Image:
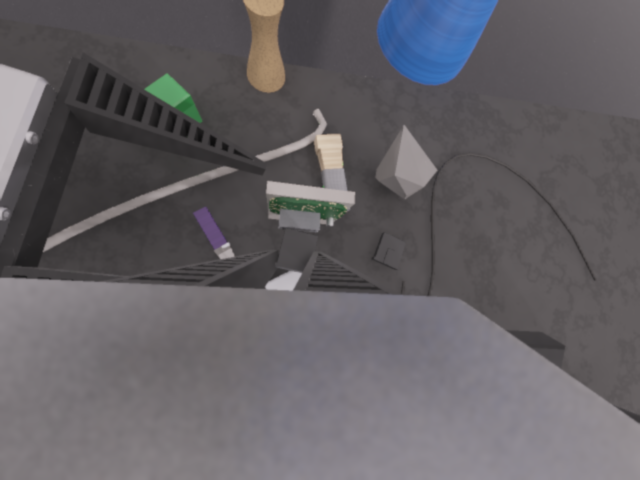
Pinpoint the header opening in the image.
(298, 229)

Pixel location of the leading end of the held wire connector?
(301, 232)

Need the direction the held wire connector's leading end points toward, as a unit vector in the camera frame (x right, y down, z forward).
[0.19, -0.93, 0.30]

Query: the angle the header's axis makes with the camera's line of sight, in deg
79.0°

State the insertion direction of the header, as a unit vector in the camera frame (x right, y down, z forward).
[0.06, -0.99, 0.15]

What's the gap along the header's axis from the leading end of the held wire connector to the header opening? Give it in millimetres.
2 mm

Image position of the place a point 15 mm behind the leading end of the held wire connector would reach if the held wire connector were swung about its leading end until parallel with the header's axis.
(299, 257)

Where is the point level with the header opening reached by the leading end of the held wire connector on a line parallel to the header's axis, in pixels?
(301, 229)

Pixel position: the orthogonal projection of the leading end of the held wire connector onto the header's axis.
(298, 232)

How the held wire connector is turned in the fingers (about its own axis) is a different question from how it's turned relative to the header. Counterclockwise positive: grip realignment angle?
+13.7°

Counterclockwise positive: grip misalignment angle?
-13.7°

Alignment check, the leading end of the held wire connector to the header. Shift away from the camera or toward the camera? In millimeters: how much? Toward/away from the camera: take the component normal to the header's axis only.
Can't tell exactly from this view: probably between 4 mm toward and 10 mm away. A closer look or another angle would help.

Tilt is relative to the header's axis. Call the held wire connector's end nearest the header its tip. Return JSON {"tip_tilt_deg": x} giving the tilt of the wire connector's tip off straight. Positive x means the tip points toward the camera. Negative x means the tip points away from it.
{"tip_tilt_deg": -8.1}

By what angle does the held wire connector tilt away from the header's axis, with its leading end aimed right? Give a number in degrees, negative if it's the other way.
8.5

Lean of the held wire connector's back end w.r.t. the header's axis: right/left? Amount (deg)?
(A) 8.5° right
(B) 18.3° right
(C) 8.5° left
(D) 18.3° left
C
